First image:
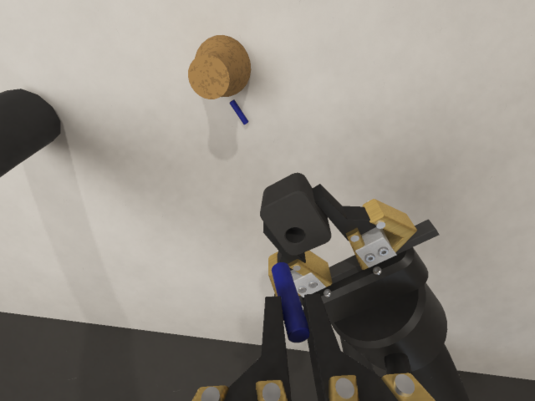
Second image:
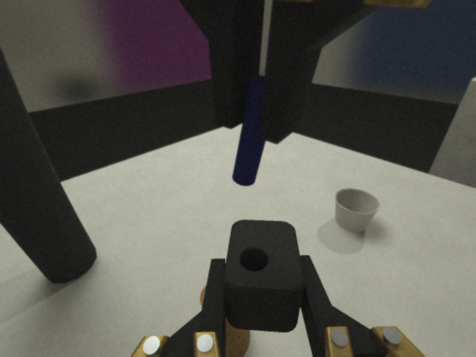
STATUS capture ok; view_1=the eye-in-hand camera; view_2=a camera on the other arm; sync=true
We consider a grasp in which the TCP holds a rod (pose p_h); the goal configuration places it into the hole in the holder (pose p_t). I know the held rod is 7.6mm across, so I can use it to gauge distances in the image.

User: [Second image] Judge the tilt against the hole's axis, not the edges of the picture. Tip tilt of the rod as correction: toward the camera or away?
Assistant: As correction, the tip should be tilted 7° toward the camera.

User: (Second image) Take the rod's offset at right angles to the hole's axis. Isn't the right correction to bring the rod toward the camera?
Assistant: Yes

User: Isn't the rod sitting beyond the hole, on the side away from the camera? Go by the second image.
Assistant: Yes

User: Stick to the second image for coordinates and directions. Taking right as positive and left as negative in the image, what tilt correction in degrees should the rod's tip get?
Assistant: 11°

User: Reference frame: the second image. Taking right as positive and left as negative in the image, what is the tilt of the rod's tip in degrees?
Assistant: -11°

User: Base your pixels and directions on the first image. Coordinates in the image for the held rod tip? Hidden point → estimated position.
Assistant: (280, 268)

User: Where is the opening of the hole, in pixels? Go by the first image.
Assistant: (295, 235)

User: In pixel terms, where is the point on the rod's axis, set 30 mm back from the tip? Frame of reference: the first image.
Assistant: (298, 332)

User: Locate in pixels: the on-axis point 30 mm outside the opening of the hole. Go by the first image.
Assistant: (296, 279)

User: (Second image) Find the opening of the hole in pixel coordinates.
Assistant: (253, 258)

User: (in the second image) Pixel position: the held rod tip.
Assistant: (243, 179)

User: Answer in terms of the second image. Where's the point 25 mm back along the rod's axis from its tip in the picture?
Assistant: (260, 105)

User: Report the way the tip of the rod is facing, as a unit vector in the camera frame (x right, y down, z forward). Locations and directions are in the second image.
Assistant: [-0.17, 0.79, 0.59]

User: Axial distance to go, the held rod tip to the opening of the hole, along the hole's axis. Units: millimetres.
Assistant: 28 mm

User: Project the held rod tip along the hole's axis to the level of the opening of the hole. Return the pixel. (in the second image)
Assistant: (243, 243)

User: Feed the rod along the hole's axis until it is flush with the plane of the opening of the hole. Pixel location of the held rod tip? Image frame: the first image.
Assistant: (281, 229)
